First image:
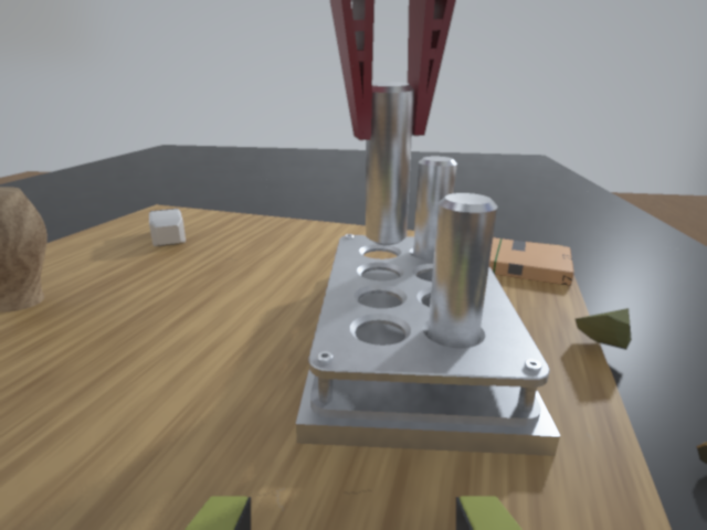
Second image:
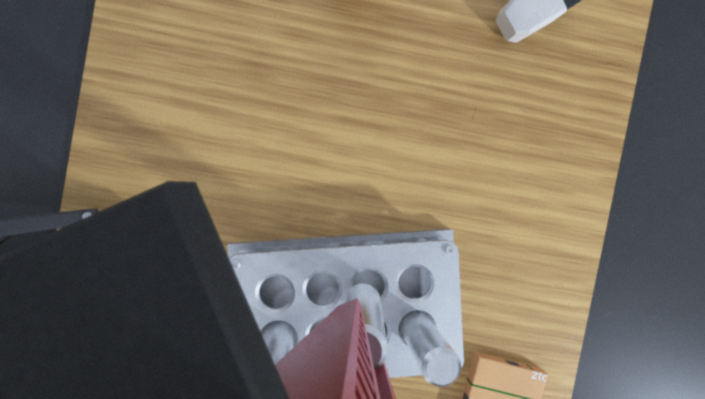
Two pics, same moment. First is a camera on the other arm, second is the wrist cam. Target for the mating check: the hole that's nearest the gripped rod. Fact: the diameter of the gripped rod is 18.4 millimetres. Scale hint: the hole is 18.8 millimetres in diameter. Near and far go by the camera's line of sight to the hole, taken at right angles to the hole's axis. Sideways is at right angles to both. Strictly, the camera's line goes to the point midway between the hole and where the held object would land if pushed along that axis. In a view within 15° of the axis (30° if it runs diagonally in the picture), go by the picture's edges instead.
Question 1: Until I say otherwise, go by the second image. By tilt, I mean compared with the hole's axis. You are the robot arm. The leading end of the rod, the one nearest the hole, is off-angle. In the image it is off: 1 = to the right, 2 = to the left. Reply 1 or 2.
1
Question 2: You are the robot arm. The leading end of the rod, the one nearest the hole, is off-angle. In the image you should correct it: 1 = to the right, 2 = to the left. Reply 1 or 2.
2
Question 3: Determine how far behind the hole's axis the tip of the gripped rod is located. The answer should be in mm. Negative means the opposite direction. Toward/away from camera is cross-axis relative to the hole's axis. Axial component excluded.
0.3
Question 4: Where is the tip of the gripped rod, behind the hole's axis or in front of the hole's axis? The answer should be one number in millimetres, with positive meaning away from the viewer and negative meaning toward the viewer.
0.3
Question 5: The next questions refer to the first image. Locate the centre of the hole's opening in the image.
(380,271)
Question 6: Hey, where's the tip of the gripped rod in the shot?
(386,238)
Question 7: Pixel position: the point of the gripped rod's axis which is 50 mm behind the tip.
(388,123)
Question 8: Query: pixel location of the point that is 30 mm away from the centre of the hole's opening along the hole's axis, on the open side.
(382,210)
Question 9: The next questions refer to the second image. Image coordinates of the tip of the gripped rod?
(362,300)
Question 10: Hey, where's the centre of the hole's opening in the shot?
(369,286)
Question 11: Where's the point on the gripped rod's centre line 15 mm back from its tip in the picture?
(362,309)
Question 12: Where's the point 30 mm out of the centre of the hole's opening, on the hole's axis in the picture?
(375,302)
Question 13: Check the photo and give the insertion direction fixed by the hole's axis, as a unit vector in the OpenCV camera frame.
[-0.05, -0.04, 1.00]
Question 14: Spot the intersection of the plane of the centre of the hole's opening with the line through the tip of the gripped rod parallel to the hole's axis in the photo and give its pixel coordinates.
(359,290)
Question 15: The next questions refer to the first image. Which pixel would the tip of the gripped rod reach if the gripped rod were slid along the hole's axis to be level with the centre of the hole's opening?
(384,275)
